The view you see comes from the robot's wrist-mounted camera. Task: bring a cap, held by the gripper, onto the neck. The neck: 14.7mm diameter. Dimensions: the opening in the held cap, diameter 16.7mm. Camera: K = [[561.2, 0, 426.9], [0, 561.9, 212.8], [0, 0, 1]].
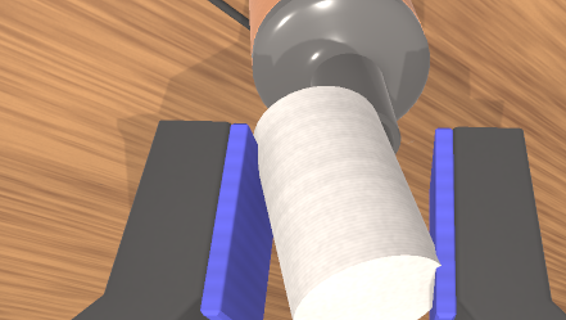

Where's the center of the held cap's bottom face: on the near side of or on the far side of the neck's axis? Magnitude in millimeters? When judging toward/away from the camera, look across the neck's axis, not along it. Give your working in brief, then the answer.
Leading end at (317, 136), neck at (361, 144)
Gap along the axis ≈ 6.6 mm
Pushed straight on, it lands at (313, 111)
Its miss has a component of 41.2 px to the near side
Scale that way ≈ 4.53 px/mm
Offset = 41.2 / 4.53 = 9.1 mm
=> Near side, 9.1 mm
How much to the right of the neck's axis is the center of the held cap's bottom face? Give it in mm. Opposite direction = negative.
-6.9
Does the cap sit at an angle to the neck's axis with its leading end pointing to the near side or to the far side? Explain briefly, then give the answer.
If it were straight, the cap would be seen about 40° from end-on
It's seen about 44° from end-on
Its back end leans 44 - 40 = 4° to the far side, so its leading end points to the near side
=> Near side
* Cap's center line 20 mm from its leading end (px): (350, 233)
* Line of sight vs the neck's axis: 41 deg
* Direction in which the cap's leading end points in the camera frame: [-0.33, -0.75, 0.57]
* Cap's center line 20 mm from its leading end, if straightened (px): (332, 230)
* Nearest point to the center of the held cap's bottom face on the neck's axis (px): (366, 169)
